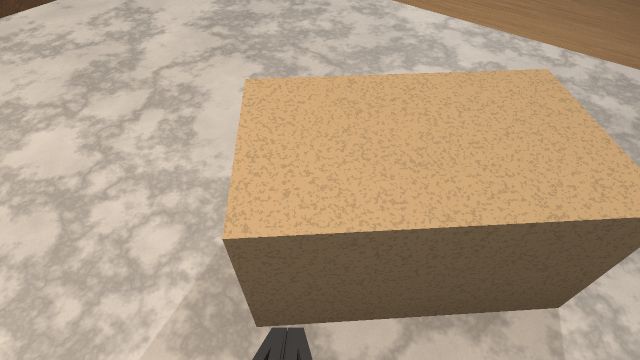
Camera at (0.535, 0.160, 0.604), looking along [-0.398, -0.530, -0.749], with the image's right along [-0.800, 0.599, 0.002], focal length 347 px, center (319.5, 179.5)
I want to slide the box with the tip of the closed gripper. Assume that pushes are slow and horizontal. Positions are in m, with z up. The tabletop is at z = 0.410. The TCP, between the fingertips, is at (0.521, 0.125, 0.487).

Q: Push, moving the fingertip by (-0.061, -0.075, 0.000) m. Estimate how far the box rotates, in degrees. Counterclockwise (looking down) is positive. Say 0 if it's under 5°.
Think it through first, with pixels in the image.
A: The push goes from (288, 339) to (307, 138).
In the image, it goes mostly up.
The center of mass is at (404, 195). Projected to the push's height, it's at (417, 153).
The push's line passes left of the center of mass.
Pushing up, left of the center of mass, turns it clockwise.
Answer: -30
